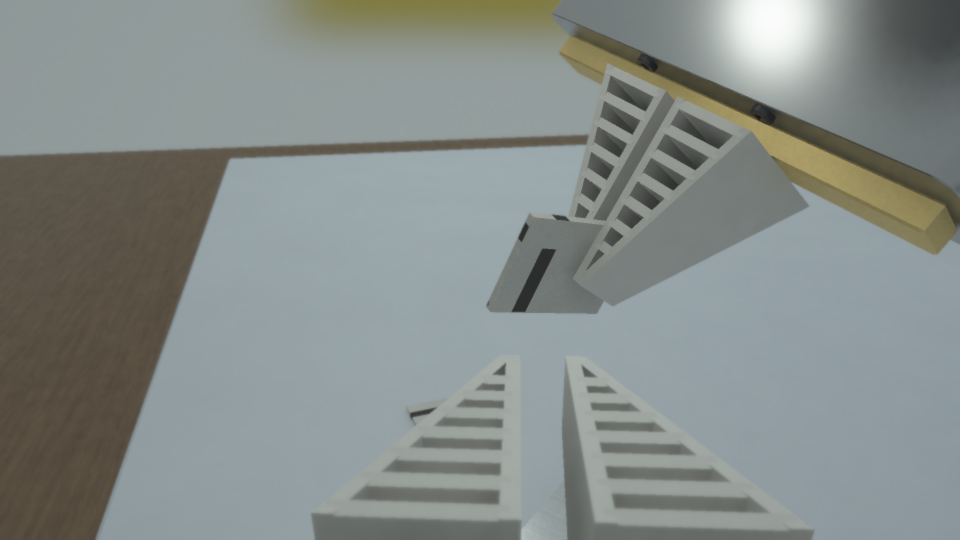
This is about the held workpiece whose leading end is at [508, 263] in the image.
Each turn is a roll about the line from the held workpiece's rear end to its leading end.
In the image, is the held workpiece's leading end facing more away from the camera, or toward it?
Toward
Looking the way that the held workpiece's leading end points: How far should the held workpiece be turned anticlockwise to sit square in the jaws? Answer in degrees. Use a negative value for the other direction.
-6
